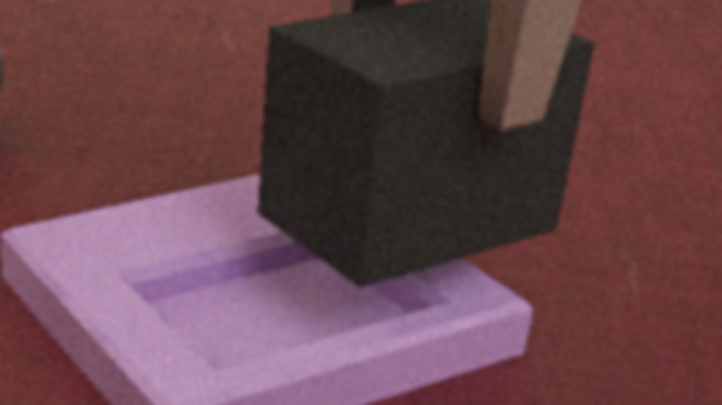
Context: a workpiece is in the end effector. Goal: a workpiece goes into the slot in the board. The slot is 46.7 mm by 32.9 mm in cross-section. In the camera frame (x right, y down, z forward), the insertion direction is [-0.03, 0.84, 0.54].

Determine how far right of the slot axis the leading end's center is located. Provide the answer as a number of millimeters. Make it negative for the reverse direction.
21

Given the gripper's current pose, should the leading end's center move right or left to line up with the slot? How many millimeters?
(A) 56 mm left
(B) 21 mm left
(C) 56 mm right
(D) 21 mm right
B

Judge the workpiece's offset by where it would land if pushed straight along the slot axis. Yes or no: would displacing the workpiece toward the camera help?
Yes

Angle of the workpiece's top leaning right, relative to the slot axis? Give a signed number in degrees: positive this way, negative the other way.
0

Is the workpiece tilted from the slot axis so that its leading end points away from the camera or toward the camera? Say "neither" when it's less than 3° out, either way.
neither

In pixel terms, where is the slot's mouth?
[281, 286]

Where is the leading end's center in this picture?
[405, 222]

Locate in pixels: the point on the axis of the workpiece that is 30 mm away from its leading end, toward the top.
[426, 68]

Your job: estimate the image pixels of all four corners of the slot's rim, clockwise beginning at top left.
[130, 274], [334, 224], [436, 299], [219, 361]

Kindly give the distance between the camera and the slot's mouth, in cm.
23.7 cm

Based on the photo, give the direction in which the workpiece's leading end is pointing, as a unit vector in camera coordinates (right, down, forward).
[-0.02, 0.85, 0.53]

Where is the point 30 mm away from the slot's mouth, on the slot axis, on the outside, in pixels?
[294, 138]

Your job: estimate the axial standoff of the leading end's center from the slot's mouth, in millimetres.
10 mm

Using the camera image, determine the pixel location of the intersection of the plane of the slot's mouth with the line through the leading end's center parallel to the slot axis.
[398, 270]

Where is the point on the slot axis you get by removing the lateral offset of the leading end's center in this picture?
[286, 237]

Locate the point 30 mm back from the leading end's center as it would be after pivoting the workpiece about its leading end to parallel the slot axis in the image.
[427, 69]
